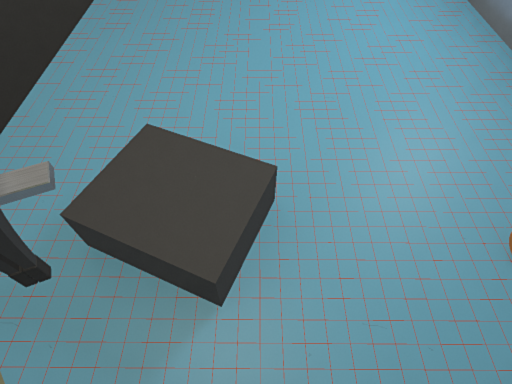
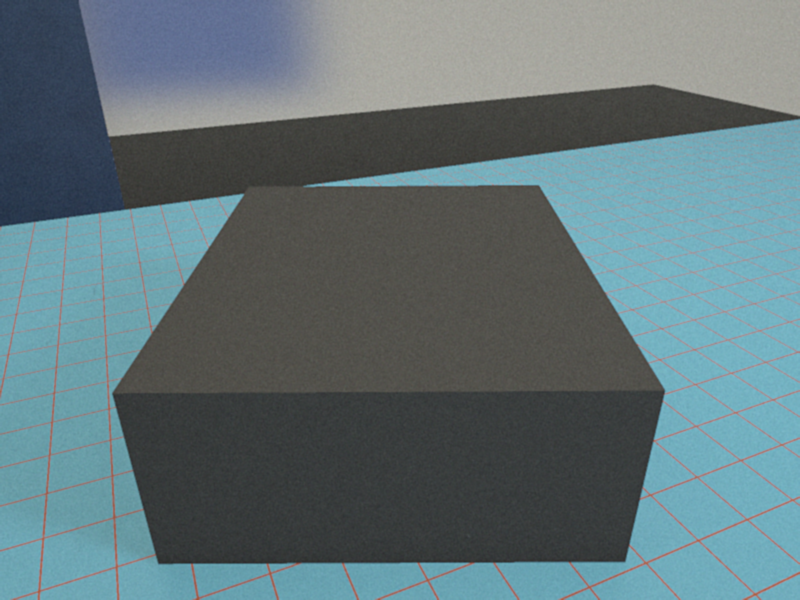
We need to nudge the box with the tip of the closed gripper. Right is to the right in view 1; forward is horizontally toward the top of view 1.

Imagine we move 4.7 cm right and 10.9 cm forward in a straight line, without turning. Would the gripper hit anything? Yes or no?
No
